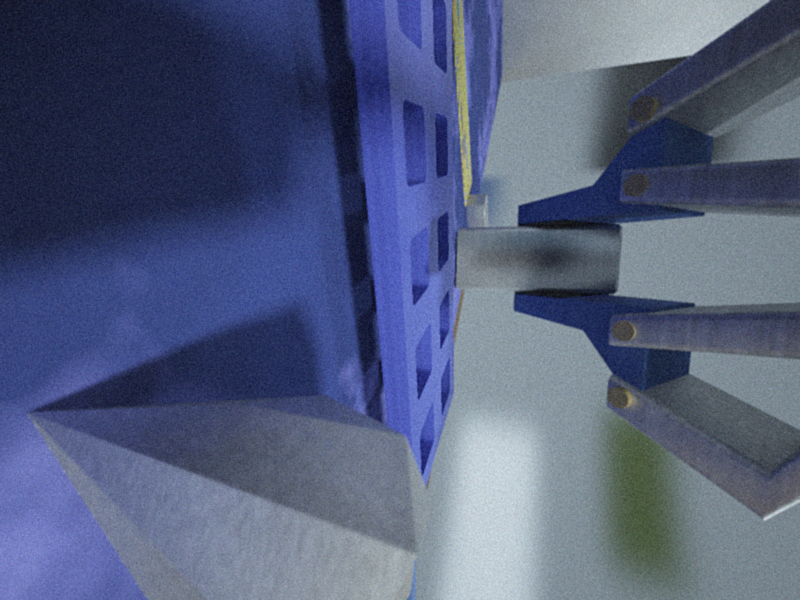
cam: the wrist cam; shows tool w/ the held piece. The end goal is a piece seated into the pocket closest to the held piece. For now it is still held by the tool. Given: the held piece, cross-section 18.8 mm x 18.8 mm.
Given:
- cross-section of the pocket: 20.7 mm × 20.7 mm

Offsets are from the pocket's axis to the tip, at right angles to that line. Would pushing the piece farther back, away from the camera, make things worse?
Yes

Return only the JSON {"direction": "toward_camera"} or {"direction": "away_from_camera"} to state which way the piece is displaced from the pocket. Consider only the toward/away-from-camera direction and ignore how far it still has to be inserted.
{"direction": "away_from_camera"}

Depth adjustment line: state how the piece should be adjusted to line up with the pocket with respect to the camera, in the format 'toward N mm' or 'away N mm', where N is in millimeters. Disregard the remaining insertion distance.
toward 9.0 mm

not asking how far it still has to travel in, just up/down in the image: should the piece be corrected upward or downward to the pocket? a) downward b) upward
a

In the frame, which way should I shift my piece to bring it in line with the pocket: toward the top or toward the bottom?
bottom

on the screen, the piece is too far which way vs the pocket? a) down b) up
b
